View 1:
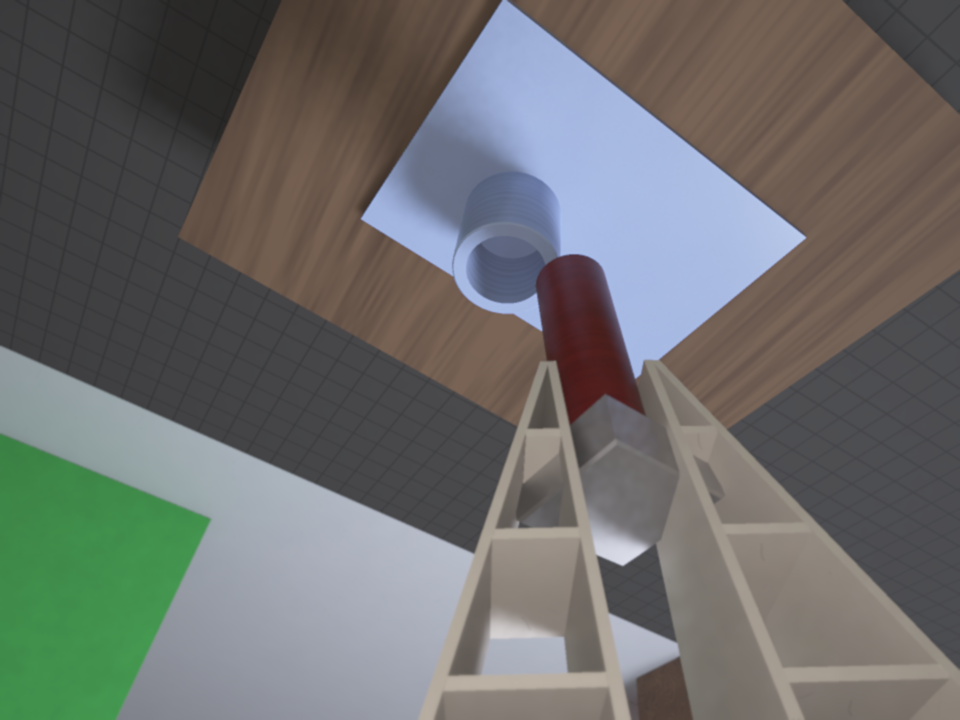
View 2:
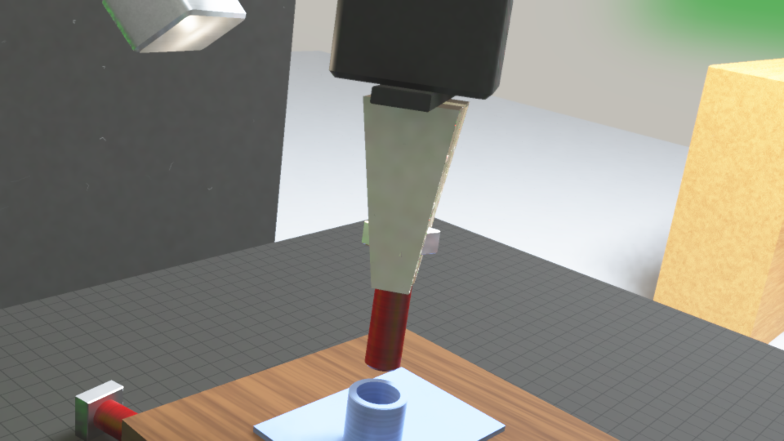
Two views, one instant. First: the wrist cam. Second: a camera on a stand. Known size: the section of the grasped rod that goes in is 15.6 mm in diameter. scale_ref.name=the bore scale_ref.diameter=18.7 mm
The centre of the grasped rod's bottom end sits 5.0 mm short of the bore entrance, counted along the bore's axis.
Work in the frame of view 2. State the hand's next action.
Swing the grasped rod's rear end 7.0 degrees towards the camera, pivoting on its leading end. Shift the grasped rod 0.0148 m towards the camera. Then slide it straight in.
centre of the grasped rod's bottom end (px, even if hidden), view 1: (570, 280)
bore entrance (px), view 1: (505, 271)
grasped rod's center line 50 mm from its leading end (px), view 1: (606, 449)
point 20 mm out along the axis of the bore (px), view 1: (498, 323)
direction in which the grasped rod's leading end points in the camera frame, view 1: [-0.02, -0.65, 0.76]
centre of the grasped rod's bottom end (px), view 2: (382, 365)
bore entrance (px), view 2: (378, 392)
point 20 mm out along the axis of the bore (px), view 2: (384, 350)
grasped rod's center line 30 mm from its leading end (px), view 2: (391, 299)
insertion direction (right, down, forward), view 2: [-0.12, 0.94, 0.32]
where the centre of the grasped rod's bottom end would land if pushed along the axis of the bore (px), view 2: (380, 376)
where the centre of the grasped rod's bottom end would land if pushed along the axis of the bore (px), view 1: (570, 268)
